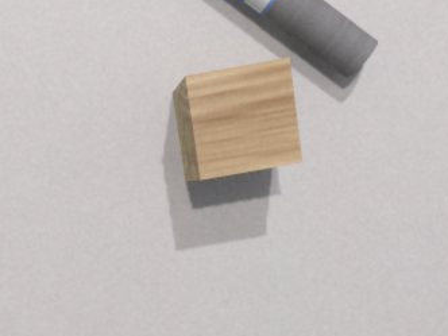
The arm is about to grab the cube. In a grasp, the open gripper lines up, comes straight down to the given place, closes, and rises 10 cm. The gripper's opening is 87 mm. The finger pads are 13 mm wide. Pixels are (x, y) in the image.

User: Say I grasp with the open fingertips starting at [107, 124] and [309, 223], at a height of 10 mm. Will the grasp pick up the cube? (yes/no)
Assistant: no
